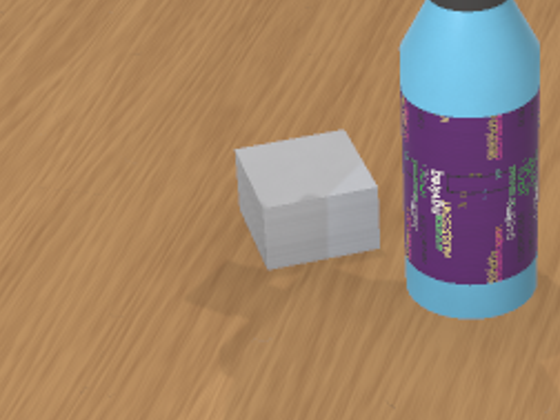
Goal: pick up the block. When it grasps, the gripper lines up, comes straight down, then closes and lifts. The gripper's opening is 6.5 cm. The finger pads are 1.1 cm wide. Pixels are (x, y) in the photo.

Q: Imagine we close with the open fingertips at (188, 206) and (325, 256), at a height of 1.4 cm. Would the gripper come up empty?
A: Yes.
